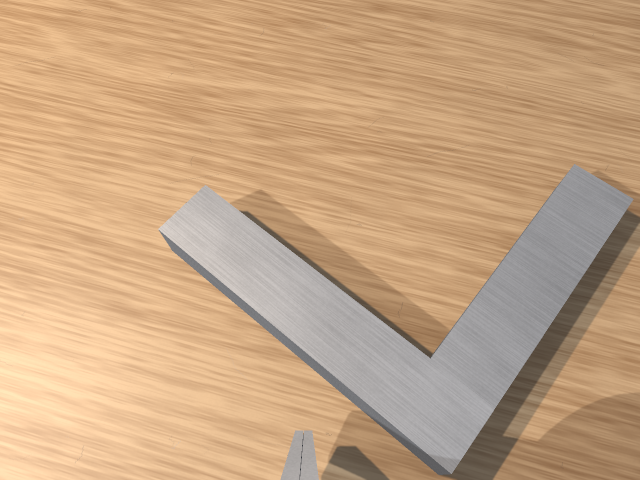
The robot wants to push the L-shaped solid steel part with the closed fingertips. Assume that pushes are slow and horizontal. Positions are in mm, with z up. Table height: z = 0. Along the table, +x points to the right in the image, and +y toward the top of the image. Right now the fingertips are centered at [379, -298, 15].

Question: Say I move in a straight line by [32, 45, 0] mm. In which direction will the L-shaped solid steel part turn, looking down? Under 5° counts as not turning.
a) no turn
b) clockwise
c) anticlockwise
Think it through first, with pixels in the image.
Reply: The push goes from [304, 450] to [390, 324].
In the image, it goes mostly up.
The center of mass is at [408, 303].
The push's line passes through the center of mass.
Pushing up, through the center of mass, slides it with almost no turn.
Answer: a
